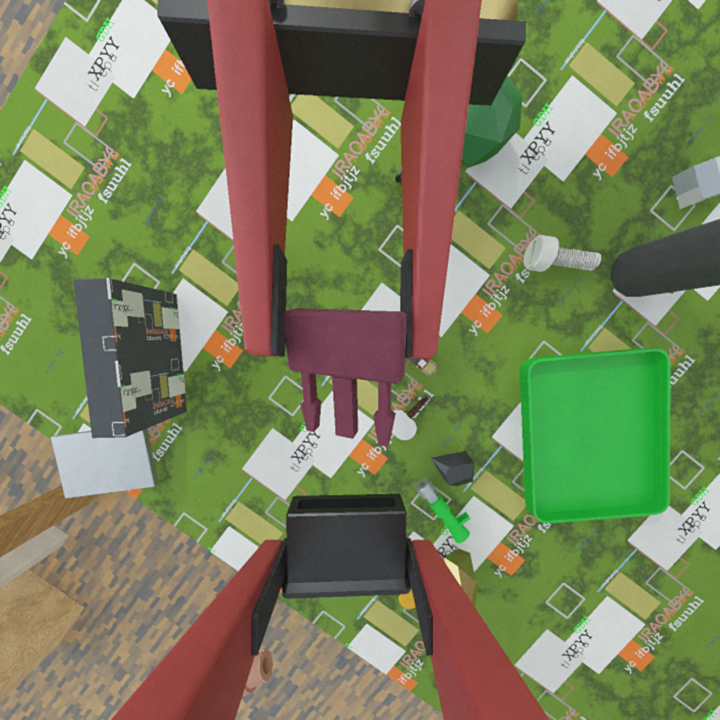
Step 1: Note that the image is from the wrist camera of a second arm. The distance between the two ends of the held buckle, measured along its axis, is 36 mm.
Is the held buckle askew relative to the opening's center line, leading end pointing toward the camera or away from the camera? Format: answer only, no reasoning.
Away

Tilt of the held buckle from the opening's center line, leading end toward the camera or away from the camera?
Away

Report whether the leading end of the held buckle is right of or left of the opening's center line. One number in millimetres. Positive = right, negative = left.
0.0

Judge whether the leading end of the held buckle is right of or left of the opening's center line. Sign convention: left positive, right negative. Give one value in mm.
0.0

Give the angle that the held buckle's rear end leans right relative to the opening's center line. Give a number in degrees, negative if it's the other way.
-2

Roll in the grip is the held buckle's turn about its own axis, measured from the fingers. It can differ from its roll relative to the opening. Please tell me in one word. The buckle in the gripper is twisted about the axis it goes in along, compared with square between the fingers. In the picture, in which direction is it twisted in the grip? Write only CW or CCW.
CW

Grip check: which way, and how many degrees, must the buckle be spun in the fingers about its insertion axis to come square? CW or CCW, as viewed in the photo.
CCW 22°

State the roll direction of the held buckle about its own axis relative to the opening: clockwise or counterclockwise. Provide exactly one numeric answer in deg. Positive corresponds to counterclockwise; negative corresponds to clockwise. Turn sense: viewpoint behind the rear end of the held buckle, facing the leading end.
-23

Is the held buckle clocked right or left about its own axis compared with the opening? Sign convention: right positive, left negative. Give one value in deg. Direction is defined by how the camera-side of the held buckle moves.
-23
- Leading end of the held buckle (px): (347, 434)
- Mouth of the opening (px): (347, 503)
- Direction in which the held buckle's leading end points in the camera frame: [0.02, 0.95, 0.32]
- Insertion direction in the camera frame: [0.00, 1.00, 0.07]
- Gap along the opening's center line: 20.7 mm
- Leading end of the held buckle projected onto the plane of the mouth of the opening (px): (347, 503)
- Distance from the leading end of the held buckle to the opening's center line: 0.0 mm
